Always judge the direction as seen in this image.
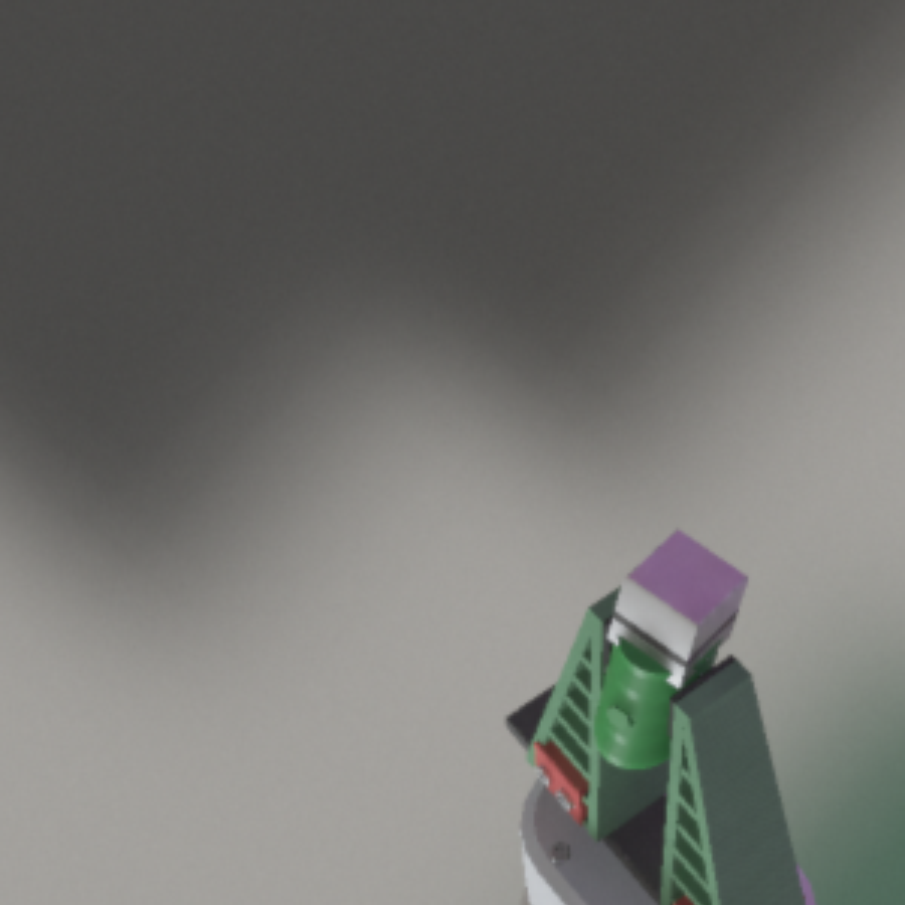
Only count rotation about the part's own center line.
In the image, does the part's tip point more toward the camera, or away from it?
toward

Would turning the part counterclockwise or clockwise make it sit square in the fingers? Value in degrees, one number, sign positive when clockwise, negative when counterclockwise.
14

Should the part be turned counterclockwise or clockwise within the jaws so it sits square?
clockwise
